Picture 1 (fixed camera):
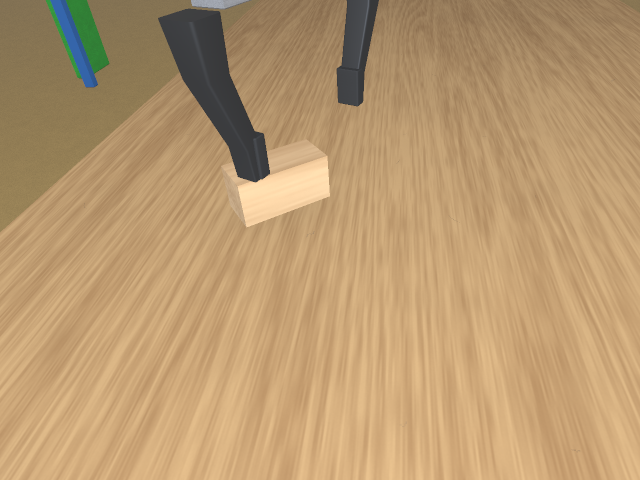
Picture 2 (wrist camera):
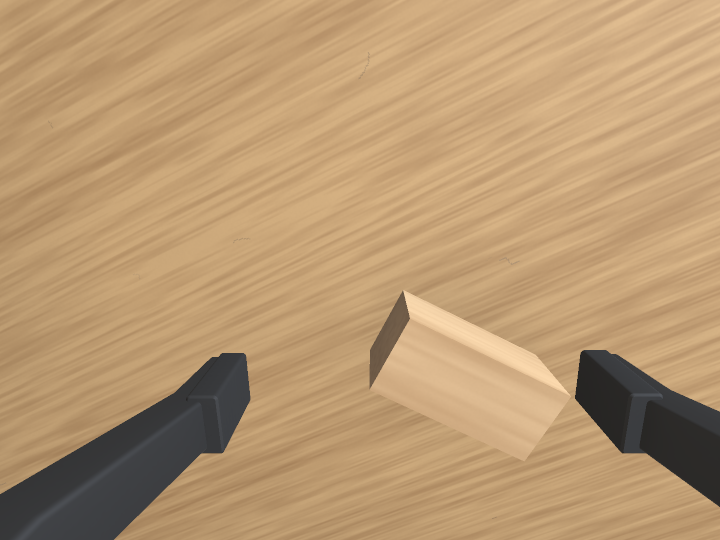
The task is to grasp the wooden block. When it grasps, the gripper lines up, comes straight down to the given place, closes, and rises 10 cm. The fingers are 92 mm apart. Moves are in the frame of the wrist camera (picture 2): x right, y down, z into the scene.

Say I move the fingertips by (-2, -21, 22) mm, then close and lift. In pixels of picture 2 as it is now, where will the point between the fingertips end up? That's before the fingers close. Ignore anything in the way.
(396, 297)

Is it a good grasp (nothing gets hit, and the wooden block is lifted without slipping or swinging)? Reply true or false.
false
